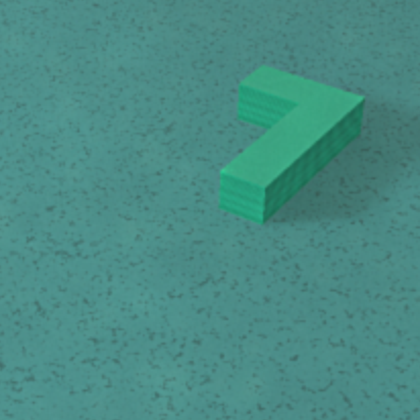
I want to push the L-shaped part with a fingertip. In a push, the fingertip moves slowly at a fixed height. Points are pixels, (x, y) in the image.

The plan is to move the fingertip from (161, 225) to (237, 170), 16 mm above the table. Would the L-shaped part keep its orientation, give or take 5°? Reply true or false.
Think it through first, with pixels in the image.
In the image, it goes mostly right.
The center of mass is at (290, 137). Projected to the push's height, it's at (290, 130).
The push's line passes through the center of mass.
Pushing right, through the center of mass, slides it with almost no turn.
Answer: true
